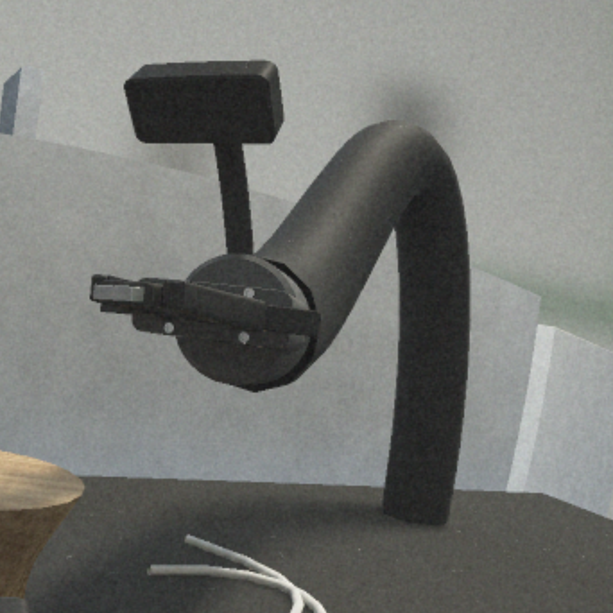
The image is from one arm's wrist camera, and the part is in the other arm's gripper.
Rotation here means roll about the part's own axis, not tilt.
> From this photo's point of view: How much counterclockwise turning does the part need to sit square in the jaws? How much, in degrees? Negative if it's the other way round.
-1
